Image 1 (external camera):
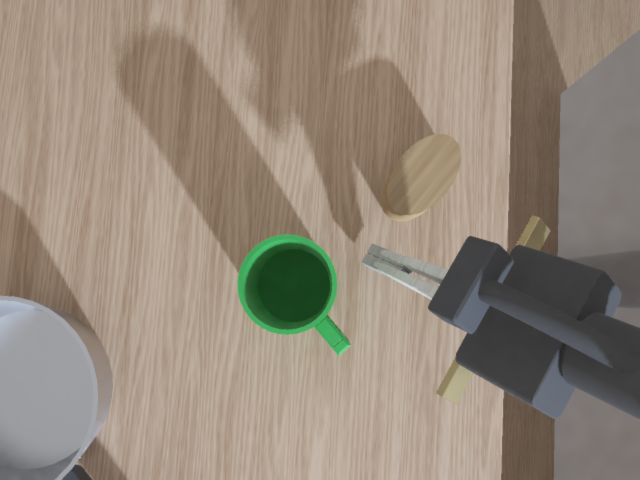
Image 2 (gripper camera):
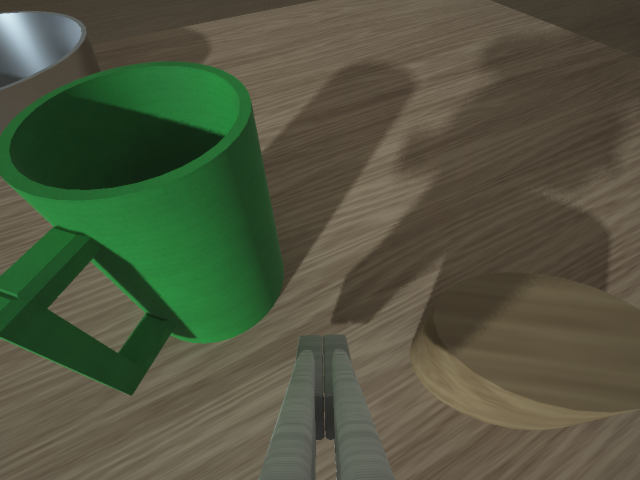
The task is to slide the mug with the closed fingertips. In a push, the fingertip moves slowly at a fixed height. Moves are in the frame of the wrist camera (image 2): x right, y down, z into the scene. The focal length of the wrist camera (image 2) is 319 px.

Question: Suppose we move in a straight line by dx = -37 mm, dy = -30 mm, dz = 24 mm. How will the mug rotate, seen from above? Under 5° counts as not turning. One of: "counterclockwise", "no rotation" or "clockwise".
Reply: counterclockwise

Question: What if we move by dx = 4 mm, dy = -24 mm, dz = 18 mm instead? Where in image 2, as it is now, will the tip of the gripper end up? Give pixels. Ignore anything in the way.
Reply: [331, 285]

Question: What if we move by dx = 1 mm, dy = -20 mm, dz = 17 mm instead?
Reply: [324, 293]

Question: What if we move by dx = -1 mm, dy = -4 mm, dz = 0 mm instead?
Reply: [321, 339]

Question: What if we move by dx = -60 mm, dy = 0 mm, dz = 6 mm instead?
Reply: [181, 345]

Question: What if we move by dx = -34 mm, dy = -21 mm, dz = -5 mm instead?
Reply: [235, 301]
